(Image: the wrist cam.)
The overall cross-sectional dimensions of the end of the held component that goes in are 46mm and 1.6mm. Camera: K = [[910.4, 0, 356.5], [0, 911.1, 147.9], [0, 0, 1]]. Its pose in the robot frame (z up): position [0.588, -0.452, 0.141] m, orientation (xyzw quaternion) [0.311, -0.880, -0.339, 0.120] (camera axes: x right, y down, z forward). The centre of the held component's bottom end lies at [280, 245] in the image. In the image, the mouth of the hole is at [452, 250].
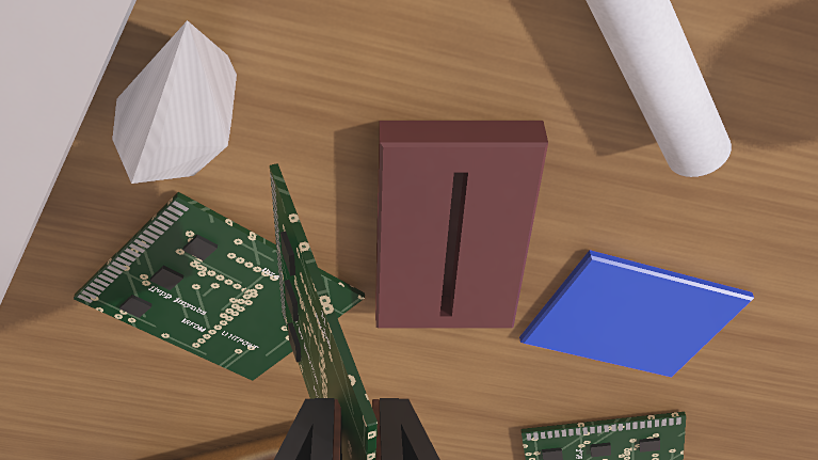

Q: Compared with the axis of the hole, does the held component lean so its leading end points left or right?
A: left
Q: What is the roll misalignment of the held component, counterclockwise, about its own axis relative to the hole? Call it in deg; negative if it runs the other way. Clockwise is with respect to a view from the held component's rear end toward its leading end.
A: 0.0
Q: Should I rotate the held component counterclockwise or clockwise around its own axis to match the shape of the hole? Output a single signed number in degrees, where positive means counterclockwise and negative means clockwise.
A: 0.0
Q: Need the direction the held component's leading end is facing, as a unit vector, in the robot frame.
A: [0.28, 0.17, -0.95]
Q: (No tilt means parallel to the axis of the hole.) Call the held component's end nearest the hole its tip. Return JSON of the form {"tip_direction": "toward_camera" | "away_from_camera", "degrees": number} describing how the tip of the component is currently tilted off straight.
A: {"tip_direction": "toward_camera", "degrees": 3.0}
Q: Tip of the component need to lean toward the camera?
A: No
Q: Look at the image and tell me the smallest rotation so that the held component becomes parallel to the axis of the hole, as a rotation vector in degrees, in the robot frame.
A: [-10, 16, 0]
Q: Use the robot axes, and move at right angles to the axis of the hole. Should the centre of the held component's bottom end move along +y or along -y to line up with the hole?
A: -y
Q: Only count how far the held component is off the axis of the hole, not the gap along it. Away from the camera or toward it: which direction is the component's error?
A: Toward the camera.
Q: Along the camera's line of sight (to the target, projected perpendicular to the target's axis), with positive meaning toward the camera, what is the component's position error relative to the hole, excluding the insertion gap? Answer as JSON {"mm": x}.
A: {"mm": 17.6}
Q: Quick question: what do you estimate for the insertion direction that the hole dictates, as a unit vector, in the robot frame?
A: [0.00, 0.00, -1.00]
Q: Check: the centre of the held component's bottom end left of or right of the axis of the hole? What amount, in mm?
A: 36.0 mm left
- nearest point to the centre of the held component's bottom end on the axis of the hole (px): [458, 299]
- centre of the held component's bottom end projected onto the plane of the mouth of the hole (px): [284, 196]
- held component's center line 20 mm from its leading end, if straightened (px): [273, 328]
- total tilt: 18.8 degrees
